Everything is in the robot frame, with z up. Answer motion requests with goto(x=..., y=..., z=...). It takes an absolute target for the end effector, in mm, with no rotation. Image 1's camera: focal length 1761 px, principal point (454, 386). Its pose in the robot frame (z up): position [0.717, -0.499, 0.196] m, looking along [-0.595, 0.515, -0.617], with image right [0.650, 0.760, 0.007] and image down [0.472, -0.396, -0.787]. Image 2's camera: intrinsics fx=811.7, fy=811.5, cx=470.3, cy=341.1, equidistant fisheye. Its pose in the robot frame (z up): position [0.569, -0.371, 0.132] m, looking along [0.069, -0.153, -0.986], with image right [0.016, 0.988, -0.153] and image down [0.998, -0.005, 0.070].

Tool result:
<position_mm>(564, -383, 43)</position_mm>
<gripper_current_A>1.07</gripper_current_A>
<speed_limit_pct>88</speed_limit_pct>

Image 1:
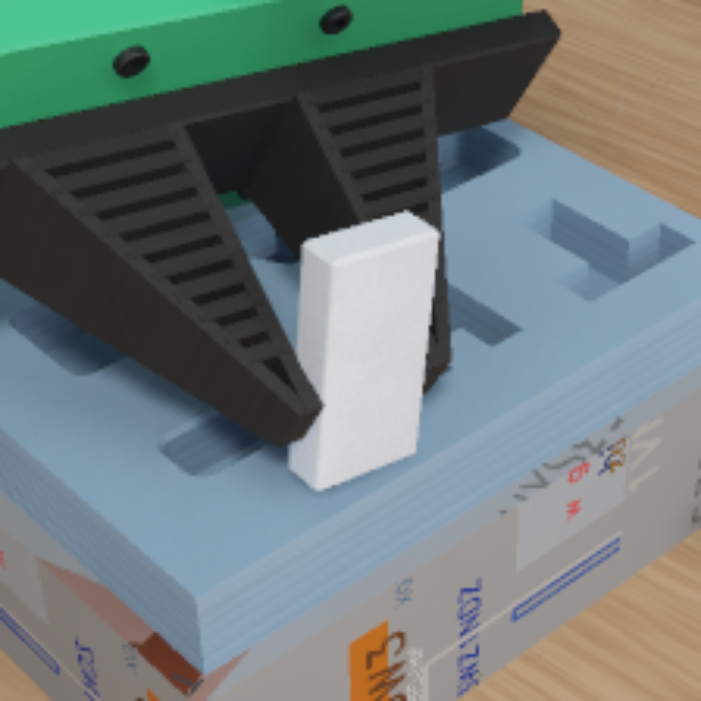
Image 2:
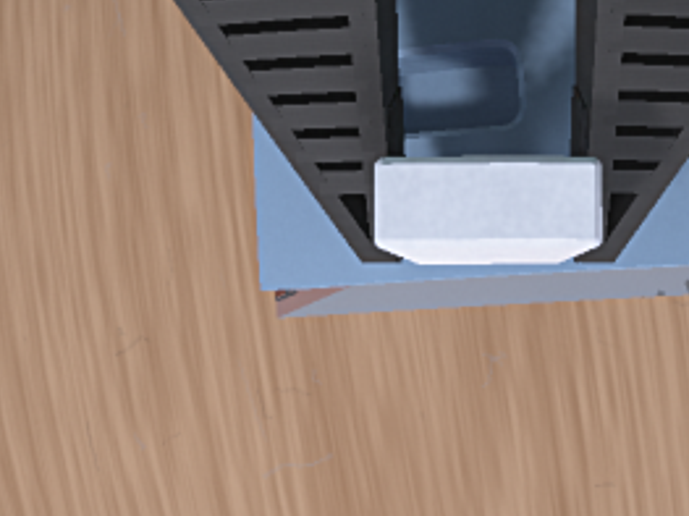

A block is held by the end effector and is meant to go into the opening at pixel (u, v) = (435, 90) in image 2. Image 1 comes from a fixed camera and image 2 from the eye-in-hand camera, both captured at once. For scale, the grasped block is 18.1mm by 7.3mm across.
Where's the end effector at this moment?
(564, -383, 43)
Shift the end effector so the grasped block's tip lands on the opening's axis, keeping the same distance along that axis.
goto(x=545, y=-390, z=43)
